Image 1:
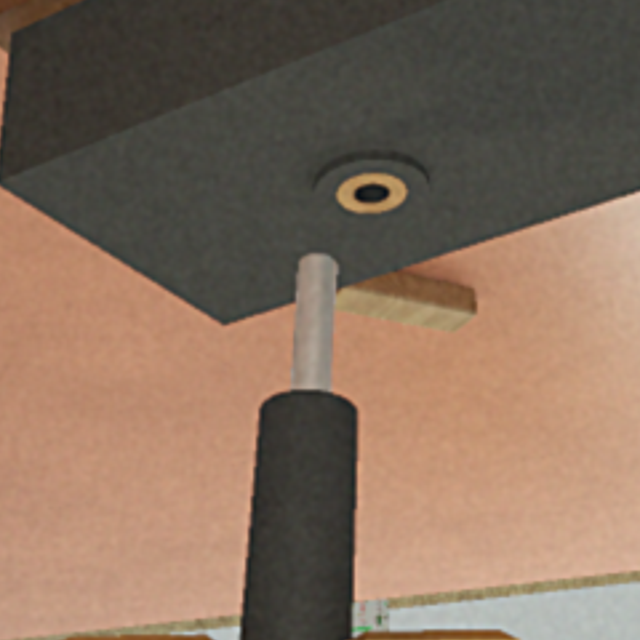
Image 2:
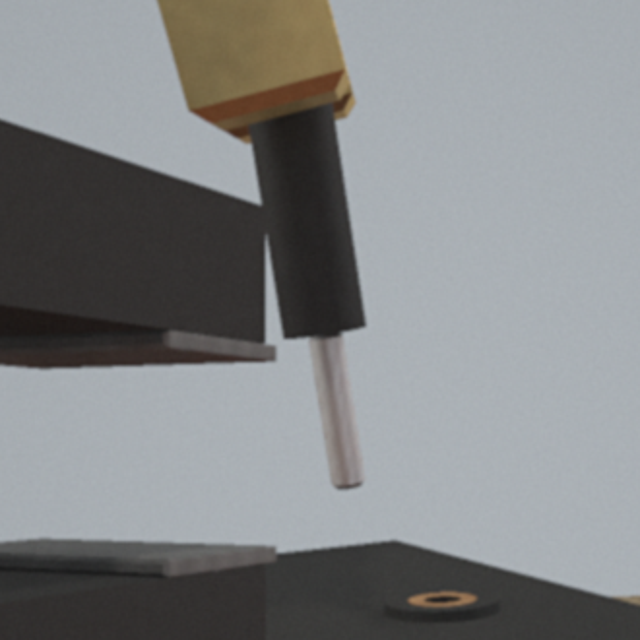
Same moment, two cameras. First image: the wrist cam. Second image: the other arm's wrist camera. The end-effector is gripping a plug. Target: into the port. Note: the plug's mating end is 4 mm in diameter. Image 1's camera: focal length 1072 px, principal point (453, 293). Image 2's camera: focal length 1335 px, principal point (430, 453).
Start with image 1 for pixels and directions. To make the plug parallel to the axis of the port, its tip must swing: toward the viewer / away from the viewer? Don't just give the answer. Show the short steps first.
If it were straight, the plug would be seen about 60° from end-on
It's seen about 54° from end-on
Its rear end leans 60 - 54 = 6° toward the viewer, so its tip points away from the viewer
Answer: Toward

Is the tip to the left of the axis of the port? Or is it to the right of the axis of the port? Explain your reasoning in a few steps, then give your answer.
Tip at (318, 261), port at (371, 193)
Gap along the axis ≈ 14.9 mm
Pushed straight in, it lands at (311, 146)
Its miss has a component of 56.6 px to the left
Scale that way ≈ 8.66 px/mm
Offset = 56.6 / 8.66 = 6.5 mm
Answer: Left

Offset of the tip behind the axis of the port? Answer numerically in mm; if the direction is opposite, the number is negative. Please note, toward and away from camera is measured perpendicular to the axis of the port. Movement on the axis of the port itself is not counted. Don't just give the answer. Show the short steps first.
Image 1: tip at (318, 261), port at (371, 193)
Image 2: tip at (349, 486), port at (442, 599)
Let g be the gap along the axis, d the offset away from image 1's camera, and s the offset to the right in image 1
s ≈ -6.5 mm
In image 1 it looks 6.6 mm out along the axis: 0.83 g + 0.55 d + 0.02 s = 6.6
In image 2 it looks -10.2 mm across the axis (right is positive): 1.0 d = -10.2
Solving: g = 14.9 mm, d = -10.2 mm
Answer: -10.2

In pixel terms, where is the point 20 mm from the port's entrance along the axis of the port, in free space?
(384, 342)

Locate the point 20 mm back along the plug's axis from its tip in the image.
(308, 432)

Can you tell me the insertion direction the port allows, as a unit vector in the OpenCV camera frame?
[-0.11, -0.88, 0.47]

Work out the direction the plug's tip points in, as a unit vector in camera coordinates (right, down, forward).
[-0.02, -0.83, 0.56]

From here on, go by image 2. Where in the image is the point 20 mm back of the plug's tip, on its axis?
(322, 314)

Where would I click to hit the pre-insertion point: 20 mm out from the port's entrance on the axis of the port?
(436, 435)

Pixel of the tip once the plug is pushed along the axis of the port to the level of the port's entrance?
(354, 613)

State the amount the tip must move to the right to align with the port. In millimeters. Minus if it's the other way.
10.5

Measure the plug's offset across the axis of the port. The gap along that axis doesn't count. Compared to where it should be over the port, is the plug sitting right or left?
left
